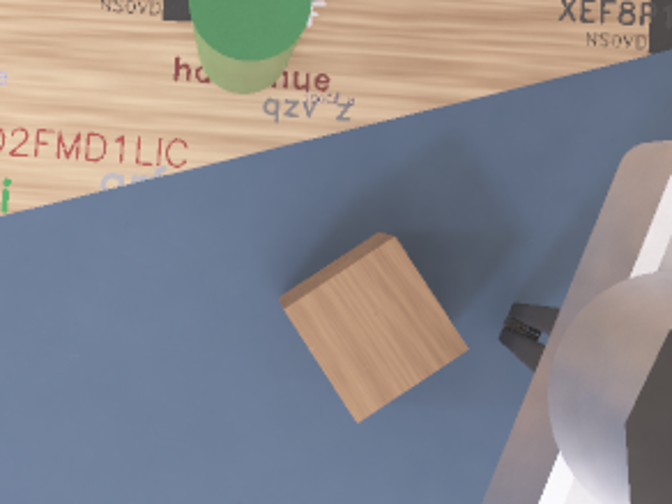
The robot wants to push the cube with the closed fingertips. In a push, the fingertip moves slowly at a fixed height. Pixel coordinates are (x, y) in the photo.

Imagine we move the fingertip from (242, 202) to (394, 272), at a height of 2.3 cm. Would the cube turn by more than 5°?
Yes

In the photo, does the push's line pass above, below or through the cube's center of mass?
Above it

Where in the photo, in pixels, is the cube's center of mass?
(368, 322)
